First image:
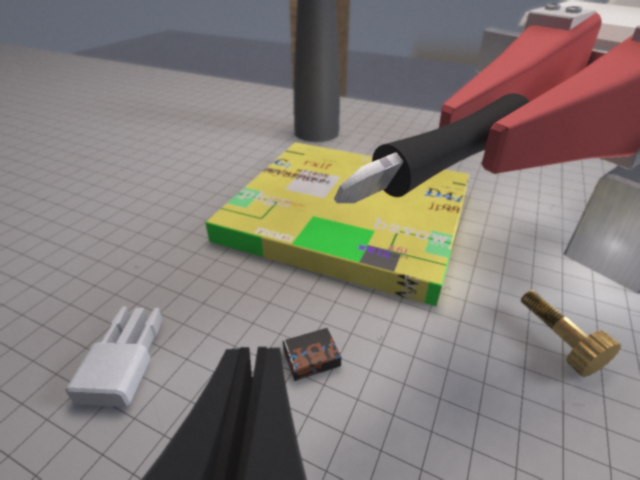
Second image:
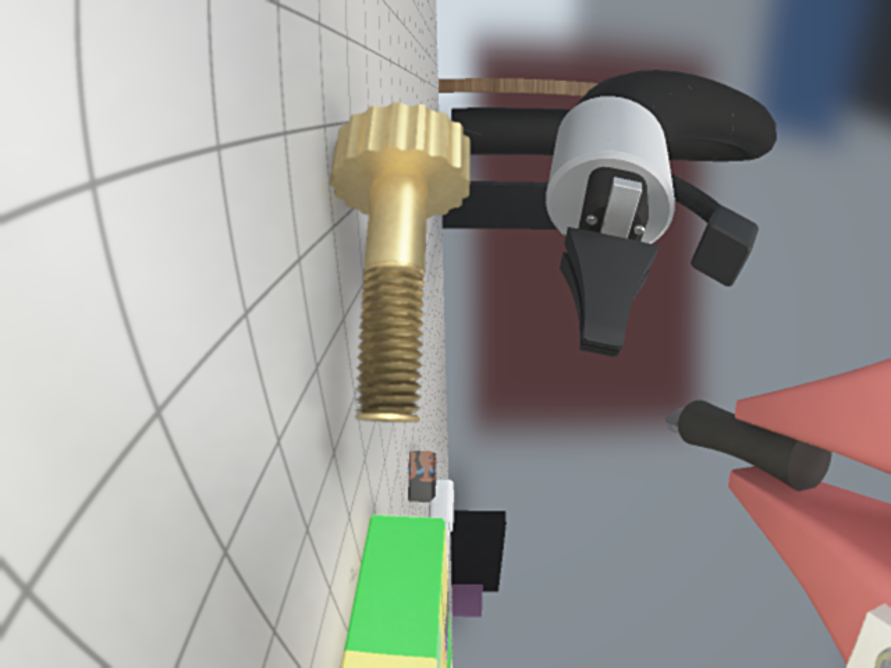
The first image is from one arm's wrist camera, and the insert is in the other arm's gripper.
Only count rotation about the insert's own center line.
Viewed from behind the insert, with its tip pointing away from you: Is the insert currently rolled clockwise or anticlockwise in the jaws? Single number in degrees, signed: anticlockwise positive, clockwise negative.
27
